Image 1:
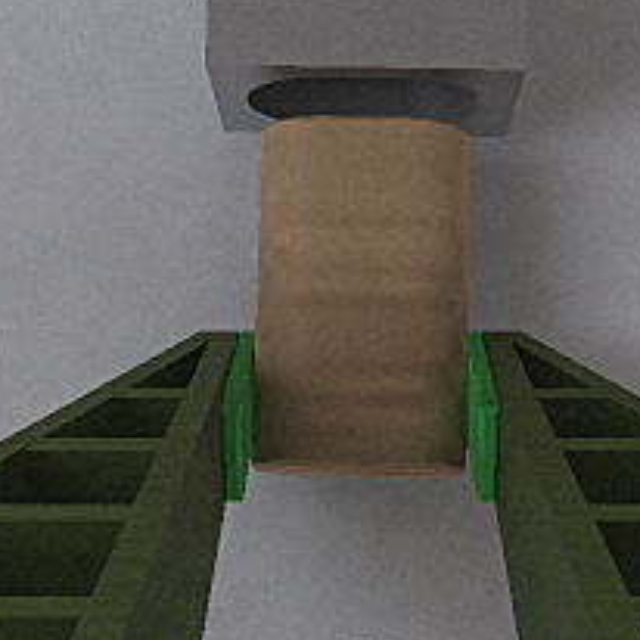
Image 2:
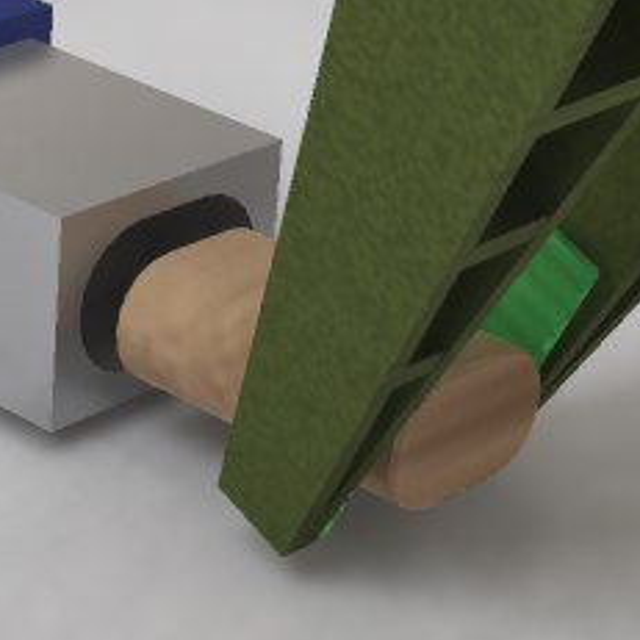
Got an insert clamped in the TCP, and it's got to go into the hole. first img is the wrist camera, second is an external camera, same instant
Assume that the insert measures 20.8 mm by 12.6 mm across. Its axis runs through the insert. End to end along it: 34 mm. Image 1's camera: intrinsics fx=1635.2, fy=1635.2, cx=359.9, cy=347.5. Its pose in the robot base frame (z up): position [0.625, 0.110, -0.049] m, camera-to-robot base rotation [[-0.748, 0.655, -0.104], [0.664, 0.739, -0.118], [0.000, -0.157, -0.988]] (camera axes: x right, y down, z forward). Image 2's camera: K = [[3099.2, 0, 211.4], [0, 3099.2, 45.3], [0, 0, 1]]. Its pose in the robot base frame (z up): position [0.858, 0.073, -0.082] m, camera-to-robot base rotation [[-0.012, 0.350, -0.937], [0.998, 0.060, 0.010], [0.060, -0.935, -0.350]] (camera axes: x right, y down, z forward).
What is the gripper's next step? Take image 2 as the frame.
It's lined up and straight, so push it straight in.
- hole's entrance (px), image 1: (365, 102)
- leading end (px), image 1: (365, 133)
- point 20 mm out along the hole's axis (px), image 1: (362, 300)
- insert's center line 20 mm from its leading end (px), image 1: (361, 331)
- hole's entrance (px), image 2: (169, 282)
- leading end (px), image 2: (191, 300)
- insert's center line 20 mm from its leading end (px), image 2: (351, 374)
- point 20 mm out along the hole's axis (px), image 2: (327, 355)
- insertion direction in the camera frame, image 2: [-0.73, -0.28, 0.63]
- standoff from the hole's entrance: 3 mm
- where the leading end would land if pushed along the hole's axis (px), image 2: (168, 290)
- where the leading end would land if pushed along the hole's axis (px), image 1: (365, 105)
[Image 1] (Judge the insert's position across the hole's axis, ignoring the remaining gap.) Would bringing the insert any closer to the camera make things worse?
No
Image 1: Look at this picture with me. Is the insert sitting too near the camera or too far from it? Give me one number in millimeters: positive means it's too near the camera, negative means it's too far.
-1 mm
